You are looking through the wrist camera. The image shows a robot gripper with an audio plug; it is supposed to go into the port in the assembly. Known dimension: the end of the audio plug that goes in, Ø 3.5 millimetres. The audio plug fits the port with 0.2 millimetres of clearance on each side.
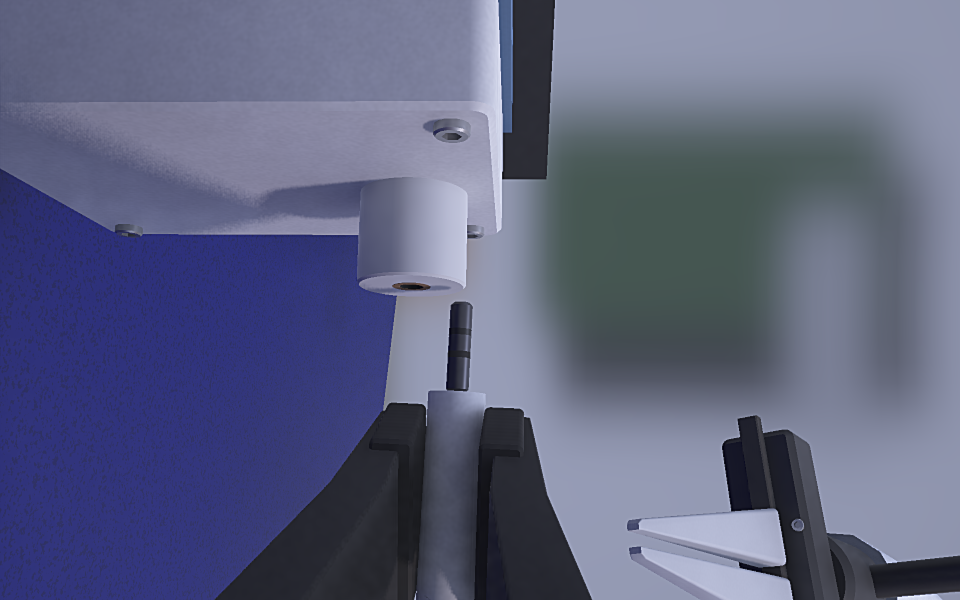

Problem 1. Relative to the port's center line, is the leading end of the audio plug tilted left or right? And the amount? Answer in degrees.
right, 2°
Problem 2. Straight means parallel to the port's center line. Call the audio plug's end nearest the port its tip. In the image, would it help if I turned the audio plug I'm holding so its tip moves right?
No
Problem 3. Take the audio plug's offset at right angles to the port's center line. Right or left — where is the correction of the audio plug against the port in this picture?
Left
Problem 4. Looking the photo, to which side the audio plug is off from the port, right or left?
Right
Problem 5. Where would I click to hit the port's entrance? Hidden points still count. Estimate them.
(411, 286)
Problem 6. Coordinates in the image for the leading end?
(461, 302)
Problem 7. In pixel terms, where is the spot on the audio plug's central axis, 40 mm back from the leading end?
(447, 569)
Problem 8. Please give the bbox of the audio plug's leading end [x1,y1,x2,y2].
[454, 301, 469, 304]
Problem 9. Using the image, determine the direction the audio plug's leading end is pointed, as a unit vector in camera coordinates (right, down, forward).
[0.05, -0.98, 0.18]
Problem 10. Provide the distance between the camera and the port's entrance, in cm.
12.8 cm
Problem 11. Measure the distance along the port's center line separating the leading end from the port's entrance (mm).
2.6 mm
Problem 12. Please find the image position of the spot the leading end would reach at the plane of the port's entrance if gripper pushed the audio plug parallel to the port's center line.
(462, 286)
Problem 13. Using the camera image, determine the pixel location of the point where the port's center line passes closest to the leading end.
(410, 302)
